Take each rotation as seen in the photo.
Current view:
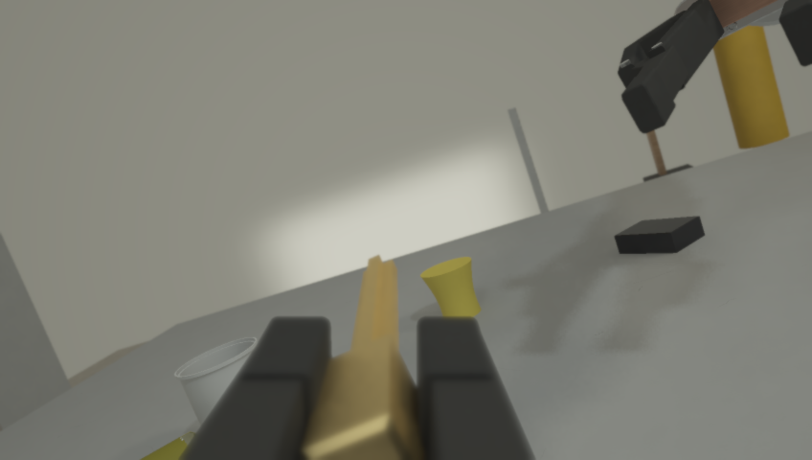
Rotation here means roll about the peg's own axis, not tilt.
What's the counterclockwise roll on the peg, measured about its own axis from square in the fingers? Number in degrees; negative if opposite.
+24
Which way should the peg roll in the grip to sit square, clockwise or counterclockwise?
clockwise
